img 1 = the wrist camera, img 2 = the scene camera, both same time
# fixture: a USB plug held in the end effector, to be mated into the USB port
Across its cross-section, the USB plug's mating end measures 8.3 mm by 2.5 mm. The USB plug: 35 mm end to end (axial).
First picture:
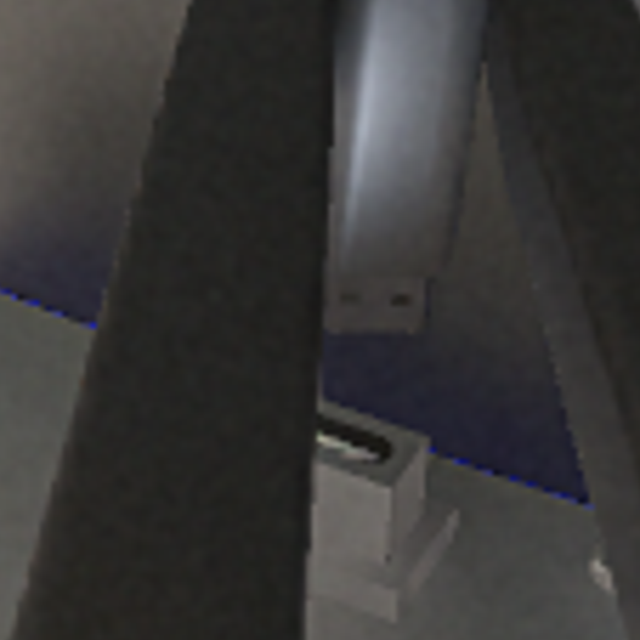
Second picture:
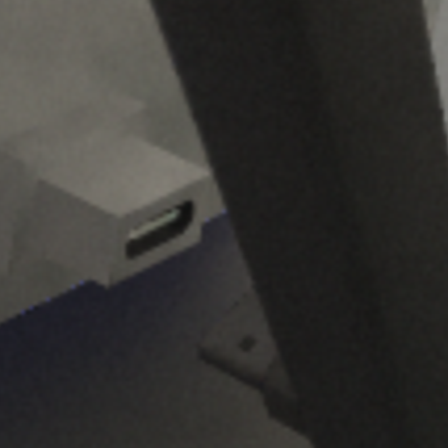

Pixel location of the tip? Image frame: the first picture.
[370, 322]

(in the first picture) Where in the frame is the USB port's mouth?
[336, 436]

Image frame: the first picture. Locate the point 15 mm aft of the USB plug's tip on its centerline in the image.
[391, 156]

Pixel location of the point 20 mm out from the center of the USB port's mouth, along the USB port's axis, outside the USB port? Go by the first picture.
[347, 217]

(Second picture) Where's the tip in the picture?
[230, 319]

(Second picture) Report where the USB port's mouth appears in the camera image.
[160, 229]

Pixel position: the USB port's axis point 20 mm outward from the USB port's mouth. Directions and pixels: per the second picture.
[377, 335]

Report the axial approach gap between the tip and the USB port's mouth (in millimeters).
7.7 mm

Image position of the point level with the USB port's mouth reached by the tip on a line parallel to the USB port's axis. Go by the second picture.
[149, 279]

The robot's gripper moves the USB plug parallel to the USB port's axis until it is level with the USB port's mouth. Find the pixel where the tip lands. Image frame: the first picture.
[365, 401]

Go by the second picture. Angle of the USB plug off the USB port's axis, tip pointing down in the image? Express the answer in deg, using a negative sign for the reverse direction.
-2

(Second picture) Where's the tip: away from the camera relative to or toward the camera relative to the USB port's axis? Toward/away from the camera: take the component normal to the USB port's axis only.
away

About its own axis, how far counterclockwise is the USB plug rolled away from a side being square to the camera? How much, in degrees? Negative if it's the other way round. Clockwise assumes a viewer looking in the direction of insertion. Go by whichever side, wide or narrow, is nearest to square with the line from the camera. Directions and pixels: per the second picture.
-28

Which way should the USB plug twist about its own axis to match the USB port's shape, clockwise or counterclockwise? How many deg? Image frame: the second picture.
clockwise, 29 degrees

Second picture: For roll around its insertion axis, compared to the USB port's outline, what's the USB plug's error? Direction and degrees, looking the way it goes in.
Counterclockwise 29°

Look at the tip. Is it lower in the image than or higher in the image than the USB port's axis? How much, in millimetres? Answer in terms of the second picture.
lower, 3.9 mm

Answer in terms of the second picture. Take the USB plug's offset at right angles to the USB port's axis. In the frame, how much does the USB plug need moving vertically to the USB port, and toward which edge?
3.9 mm, toward the top edge

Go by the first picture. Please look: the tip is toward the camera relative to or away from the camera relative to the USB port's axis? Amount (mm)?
away, 4.0 mm

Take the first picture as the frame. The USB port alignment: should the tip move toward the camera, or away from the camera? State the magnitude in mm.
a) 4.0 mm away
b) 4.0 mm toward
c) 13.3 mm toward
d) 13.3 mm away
b
